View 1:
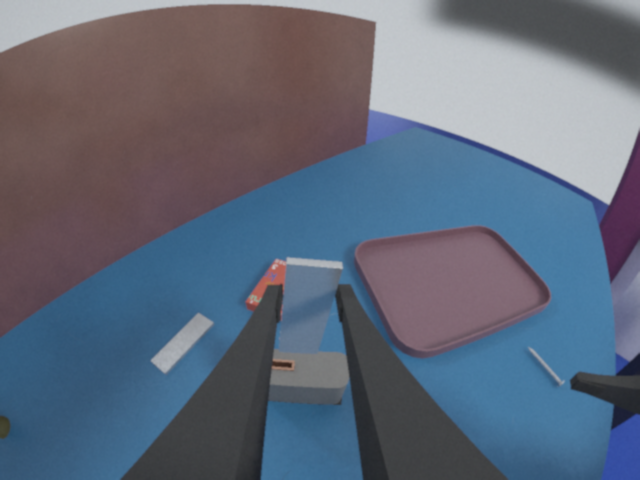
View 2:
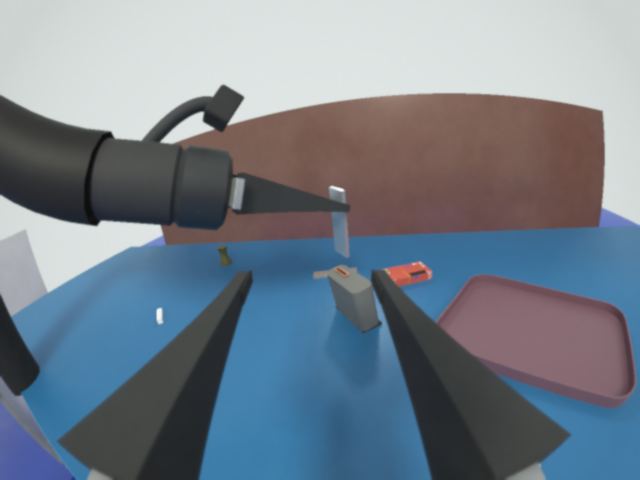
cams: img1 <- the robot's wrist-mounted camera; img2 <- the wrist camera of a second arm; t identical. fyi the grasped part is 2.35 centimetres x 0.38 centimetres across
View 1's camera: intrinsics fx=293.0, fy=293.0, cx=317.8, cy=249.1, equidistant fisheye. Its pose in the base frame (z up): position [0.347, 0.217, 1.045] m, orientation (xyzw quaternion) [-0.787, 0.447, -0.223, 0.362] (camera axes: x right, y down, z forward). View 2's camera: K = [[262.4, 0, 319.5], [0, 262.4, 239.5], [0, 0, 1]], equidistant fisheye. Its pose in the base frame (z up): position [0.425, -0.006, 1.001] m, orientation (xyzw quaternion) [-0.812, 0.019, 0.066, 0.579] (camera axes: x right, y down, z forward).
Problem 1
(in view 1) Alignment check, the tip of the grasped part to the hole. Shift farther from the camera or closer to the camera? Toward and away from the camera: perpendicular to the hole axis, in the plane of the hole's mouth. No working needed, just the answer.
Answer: Farther
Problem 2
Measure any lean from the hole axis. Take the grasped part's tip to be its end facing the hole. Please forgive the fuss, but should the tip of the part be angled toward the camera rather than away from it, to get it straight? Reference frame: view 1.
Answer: No
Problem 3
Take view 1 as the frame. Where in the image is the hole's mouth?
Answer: [275, 364]
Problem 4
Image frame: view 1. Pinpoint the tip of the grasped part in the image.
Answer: [298, 350]
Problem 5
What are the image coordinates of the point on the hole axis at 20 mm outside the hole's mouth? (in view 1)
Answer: [272, 353]
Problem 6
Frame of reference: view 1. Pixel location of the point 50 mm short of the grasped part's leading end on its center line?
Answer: [307, 301]
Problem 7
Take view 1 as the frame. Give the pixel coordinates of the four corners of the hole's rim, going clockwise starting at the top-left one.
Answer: [259, 359], [292, 362], [291, 368], [258, 365]
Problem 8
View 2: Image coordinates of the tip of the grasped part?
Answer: [342, 253]
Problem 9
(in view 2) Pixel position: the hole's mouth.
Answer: [341, 271]
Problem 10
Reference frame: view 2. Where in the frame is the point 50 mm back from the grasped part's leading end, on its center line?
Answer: [338, 212]
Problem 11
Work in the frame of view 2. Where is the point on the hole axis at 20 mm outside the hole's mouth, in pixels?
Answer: [337, 257]
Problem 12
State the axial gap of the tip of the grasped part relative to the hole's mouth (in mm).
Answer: 31.5 mm
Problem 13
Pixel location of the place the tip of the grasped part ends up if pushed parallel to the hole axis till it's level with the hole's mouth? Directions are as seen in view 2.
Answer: [347, 276]
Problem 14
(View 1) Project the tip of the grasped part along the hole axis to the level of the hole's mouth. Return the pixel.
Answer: [299, 367]
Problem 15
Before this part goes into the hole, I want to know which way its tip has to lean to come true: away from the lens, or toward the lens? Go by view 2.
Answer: Toward the lens
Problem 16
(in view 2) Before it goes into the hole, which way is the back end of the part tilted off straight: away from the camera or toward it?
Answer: The back end is tilted 3.6° toward the camera.
